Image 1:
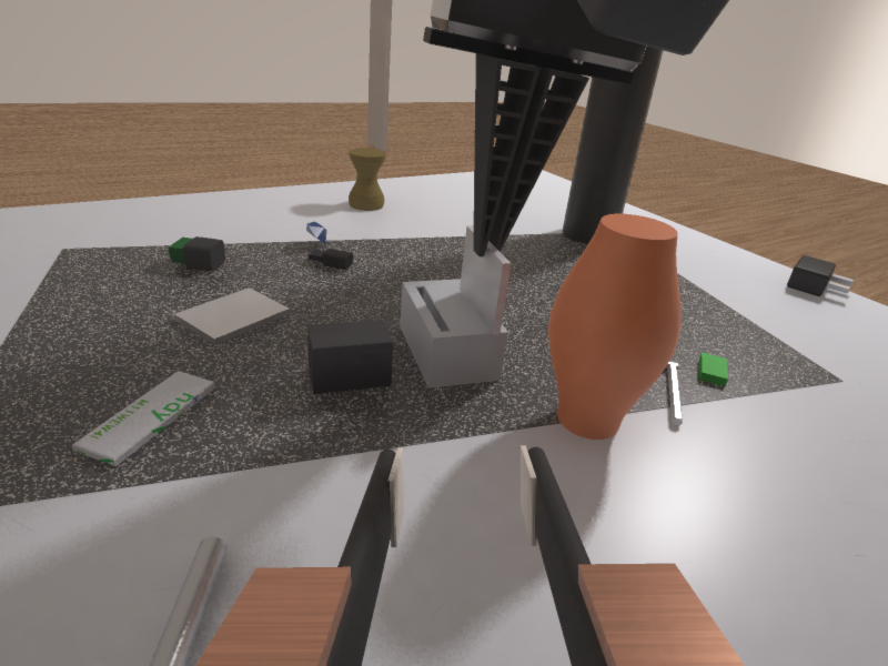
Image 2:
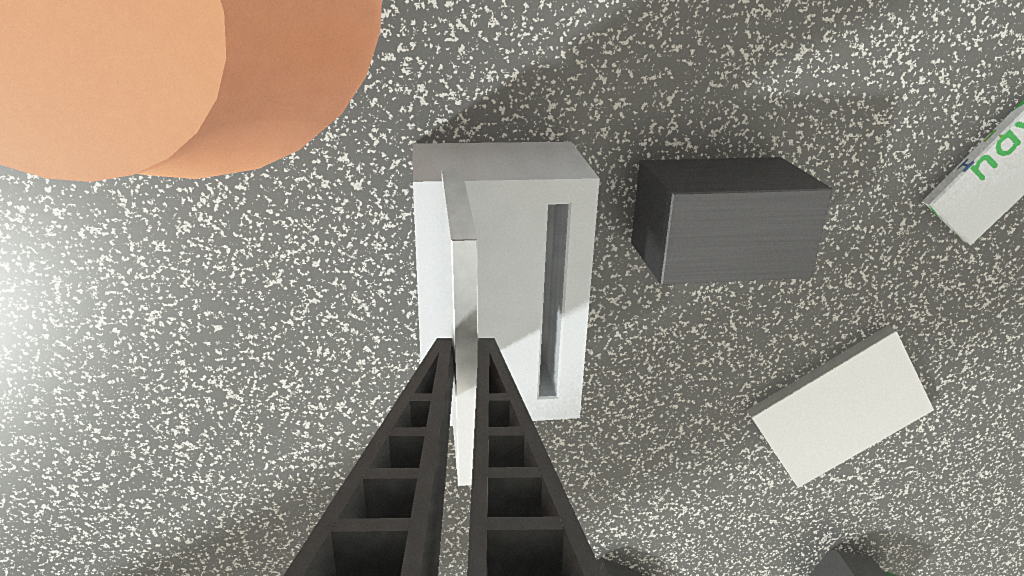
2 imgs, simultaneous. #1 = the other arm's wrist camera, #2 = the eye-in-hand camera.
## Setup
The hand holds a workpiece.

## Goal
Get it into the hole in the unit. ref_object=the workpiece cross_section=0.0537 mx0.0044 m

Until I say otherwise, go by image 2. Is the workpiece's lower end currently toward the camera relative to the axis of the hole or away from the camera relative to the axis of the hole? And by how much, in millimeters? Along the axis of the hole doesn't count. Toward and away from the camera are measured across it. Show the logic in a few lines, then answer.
Image 2: leading end at (454, 277), hole at (553, 308)
Image 1: leading end at (478, 310), hole at (432, 307)
Let g be the gap along the axis, d the offset away from image 2's camera, and s the offset to the right in image 2
s ≈ -21.2 mm
In image 2 it looks -15.0 mm out along the axis: 0.51 g + 0.86 d + 0.1 s = -15.0
In image 1 it looks 0.1 mm out along the axis: 0.89 g + 0.39 d - 0.25 s = 0.1
Solving: g = 1.0 mm, d = -15.6 mm
Answer: Toward, 15.6 mm

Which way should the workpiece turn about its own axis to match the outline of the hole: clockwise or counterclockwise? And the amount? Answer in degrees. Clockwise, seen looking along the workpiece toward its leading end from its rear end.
Clockwise, 1°

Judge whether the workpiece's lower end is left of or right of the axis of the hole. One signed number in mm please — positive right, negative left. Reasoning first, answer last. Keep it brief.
Leading end at (454, 277), hole at (553, 308)
Gap along the axis ≈ 1.1 mm
Pushed straight in, it lands at (454, 275)
Its miss has a component of 87.2 px left
Scale that way ≈ 4.11 px/mm
Offset = 87.2 / 4.11 = 21.2 mm
Answer: -21.2

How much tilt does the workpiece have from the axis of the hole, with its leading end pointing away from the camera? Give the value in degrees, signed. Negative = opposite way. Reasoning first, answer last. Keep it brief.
If it were straight, the workpiece would be seen about 26° from end-on
It's seen about 26° from end-on
Its rear end leans 26 - 26 = 0°
Answer: 0

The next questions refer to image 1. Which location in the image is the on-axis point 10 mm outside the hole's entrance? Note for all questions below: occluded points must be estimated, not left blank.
(433, 291)

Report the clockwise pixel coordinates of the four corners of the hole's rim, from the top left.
(416, 286), (423, 286), (450, 330), (441, 331)

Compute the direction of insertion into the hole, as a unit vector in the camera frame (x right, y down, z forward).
[-0.09, 0.87, 0.48]

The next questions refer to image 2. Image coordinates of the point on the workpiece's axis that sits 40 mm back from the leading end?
(466, 370)

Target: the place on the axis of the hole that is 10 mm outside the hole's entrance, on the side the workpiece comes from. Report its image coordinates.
(560, 328)

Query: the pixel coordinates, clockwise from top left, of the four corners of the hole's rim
(548, 205), (569, 204), (556, 396), (539, 397)

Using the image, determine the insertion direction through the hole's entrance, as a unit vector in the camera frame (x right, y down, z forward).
[-0.13, -0.45, 0.88]

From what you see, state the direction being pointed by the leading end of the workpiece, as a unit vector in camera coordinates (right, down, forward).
[-0.13, -0.45, 0.88]

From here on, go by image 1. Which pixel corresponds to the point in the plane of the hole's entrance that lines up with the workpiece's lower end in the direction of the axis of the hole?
(478, 312)
